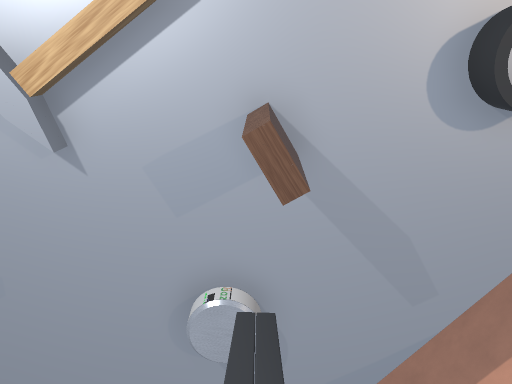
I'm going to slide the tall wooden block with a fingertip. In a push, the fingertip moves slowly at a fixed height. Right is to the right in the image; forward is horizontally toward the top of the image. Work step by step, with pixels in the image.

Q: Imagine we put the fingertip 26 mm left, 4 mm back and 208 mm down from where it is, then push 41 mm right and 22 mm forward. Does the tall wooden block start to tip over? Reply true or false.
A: Center of mass: (274, 147)
Path: (228, 179) to (277, 153)
The push is 88 mm up, and the edge of the base is 12 mm past the center of mass.
Tipping takes table friction over about 0.1, and most tables have more.
Answer: true
